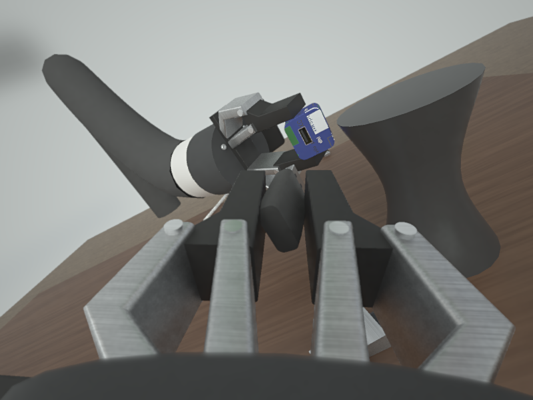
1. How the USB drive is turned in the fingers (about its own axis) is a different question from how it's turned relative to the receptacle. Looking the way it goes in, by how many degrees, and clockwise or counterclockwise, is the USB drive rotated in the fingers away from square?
It's rotated 28.4° counterclockwise away from square.
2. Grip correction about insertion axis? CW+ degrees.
+28.4°
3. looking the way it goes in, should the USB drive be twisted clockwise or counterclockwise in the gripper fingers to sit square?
clockwise
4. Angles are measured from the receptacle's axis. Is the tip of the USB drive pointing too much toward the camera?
No
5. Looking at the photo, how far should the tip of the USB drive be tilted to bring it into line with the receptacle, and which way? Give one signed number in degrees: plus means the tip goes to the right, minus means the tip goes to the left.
-6.5°
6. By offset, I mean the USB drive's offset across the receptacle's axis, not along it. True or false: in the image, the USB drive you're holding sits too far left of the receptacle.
True
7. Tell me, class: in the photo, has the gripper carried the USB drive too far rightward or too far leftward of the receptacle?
It has carried it too far leftward.
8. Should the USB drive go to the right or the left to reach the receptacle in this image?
The right
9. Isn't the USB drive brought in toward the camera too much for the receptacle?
Yes
